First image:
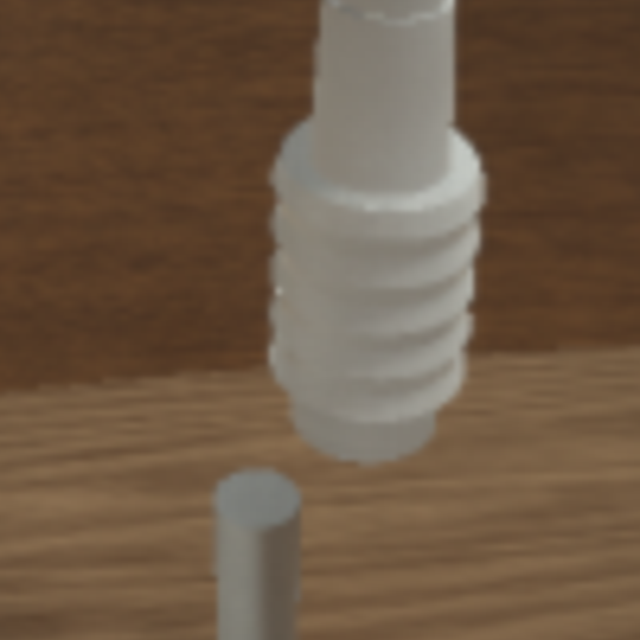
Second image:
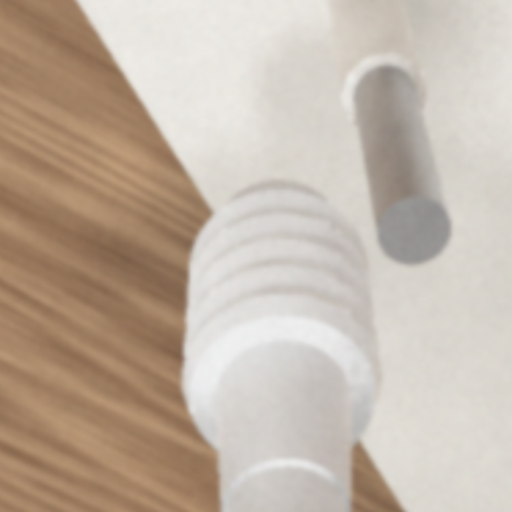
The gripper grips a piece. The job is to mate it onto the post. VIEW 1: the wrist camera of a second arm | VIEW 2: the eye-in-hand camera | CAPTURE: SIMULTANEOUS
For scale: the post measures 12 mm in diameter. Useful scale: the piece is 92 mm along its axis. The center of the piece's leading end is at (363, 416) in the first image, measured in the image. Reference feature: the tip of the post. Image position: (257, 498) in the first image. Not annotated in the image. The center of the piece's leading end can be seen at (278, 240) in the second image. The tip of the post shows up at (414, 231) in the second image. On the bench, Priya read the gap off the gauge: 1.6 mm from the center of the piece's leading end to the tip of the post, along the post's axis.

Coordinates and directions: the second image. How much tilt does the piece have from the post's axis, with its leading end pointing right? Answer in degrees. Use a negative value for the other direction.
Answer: 1.0
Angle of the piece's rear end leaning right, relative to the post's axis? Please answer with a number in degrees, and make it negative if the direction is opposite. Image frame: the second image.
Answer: -1.0
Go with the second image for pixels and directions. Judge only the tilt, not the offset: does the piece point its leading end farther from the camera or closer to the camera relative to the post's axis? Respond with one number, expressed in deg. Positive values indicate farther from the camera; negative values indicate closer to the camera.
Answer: 1.1
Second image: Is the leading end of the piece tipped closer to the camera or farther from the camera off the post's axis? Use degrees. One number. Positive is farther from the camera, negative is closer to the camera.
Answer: 1.1
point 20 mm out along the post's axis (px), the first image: (255, 387)
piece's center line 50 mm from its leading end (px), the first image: (382, 120)
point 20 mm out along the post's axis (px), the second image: (428, 297)
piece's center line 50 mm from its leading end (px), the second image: (283, 422)
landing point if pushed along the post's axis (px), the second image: (277, 235)
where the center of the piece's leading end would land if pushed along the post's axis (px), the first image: (362, 424)
